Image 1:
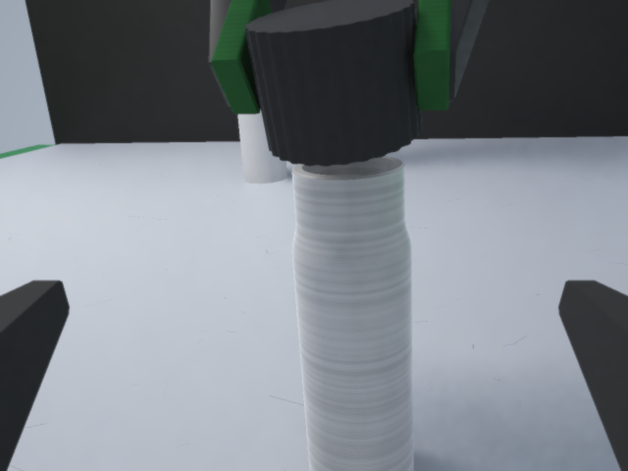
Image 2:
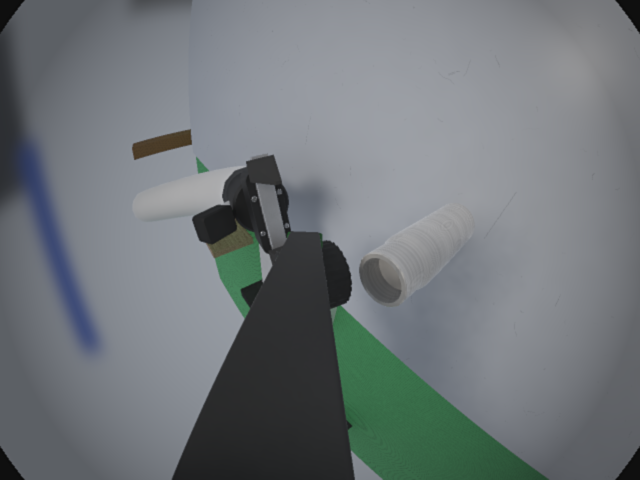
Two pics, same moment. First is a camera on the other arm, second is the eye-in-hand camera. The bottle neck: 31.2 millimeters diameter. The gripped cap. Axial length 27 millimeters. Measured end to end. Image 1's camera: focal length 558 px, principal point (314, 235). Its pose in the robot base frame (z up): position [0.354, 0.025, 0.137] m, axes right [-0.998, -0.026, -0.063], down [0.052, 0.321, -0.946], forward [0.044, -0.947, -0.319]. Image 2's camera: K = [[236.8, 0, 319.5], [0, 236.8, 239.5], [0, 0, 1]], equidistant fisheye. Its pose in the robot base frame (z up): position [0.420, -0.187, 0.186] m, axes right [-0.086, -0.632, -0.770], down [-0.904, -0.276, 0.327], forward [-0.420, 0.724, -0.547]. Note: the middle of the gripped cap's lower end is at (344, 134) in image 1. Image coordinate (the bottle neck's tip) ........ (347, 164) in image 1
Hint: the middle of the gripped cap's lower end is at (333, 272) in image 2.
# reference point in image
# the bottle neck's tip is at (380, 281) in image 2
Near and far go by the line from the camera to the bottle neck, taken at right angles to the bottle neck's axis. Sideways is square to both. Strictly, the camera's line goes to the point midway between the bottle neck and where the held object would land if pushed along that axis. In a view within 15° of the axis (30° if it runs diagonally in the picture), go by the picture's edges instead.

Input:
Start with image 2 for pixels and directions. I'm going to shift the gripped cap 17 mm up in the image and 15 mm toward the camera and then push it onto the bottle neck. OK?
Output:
Not yet. That move goes the wrong way. Tilt the gripped cap's rear end 11° down in the image and 5° toward the camera, pivoting on its leading end. Move the gripped cap 17 mm down in the image and 15 mm toward the camera. Then slide it straight on.
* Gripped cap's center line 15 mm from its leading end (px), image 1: (335, 69)
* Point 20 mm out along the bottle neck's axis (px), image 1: (344, 90)
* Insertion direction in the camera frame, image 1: [0.06, 0.95, 0.32]
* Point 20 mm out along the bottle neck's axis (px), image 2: (353, 300)
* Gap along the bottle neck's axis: 12 mm
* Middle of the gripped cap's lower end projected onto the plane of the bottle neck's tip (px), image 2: (348, 264)
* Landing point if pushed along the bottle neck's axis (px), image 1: (346, 184)

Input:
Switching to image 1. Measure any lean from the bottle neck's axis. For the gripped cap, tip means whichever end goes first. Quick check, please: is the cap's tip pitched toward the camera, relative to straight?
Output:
No

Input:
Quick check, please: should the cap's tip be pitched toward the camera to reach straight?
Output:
Yes

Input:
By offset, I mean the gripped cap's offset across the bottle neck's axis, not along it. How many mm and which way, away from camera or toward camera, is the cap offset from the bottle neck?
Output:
23 mm toward the camera.

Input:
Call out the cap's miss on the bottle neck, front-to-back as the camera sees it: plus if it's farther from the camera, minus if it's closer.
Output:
-23 mm
